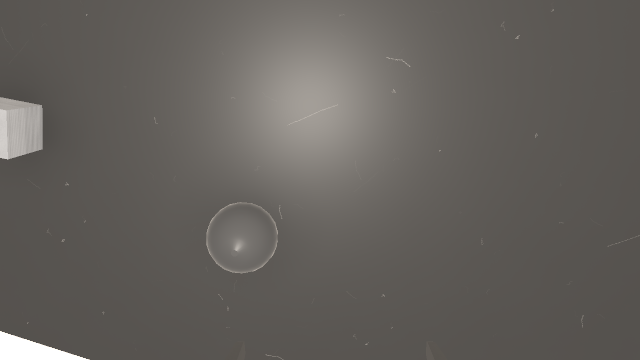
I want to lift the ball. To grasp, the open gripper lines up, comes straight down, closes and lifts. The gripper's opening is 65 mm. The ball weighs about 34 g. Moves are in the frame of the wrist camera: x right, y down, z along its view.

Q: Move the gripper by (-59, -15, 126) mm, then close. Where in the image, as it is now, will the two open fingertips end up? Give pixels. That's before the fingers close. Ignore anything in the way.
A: (192, 247) and (288, 246)

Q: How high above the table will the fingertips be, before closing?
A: 29 mm

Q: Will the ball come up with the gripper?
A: Yes

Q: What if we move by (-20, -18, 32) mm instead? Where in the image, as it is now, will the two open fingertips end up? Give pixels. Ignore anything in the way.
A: (213, 275) and (361, 275)

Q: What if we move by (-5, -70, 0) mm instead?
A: (230, 154) and (412, 151)

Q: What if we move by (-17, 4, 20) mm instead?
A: (212, 334) and (370, 335)
